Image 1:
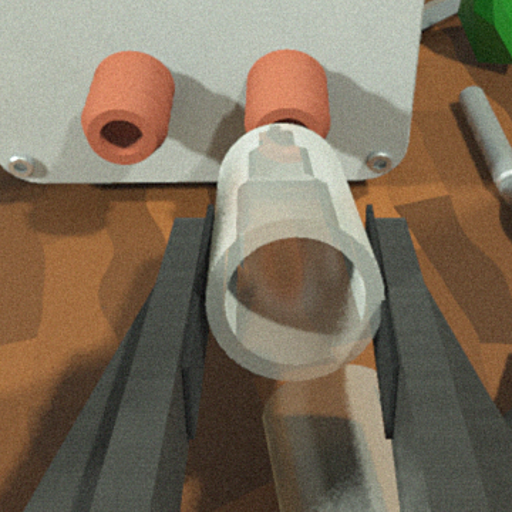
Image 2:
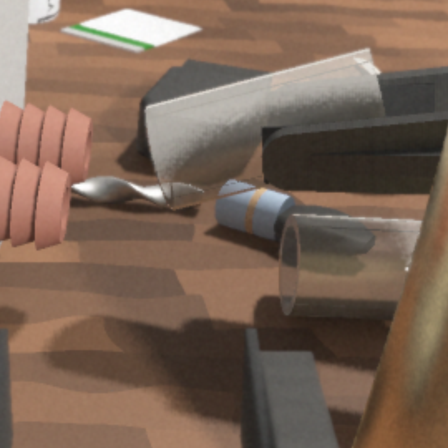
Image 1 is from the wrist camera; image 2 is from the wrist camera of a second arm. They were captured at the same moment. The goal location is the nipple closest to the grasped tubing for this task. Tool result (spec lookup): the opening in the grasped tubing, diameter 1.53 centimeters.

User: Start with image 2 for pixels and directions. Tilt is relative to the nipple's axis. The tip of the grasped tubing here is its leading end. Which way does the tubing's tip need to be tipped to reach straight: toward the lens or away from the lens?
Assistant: Toward the lens, by 6°.
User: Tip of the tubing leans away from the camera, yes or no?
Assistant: Yes
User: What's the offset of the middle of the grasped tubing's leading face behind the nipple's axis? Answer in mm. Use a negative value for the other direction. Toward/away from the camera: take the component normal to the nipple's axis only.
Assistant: -1
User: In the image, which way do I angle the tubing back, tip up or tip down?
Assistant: Tip up
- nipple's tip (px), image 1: [288, 136]
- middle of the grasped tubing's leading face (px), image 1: [280, 183]
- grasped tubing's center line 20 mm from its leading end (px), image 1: [286, 231]
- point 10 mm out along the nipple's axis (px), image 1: [288, 173]
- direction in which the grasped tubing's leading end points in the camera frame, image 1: [-0.05, -0.30, 0.95]
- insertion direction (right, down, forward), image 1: [-0.02, -0.63, 0.78]
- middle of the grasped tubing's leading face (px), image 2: [159, 158]
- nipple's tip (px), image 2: [88, 150]
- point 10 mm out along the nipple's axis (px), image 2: [142, 157]
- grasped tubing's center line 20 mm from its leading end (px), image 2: [266, 131]
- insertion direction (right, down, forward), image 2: [-0.99, -0.12, 0.06]
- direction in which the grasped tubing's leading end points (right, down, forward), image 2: [-0.96, 0.23, 0.18]
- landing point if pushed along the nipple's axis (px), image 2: [87, 150]
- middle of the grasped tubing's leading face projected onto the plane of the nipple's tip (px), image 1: [280, 133]
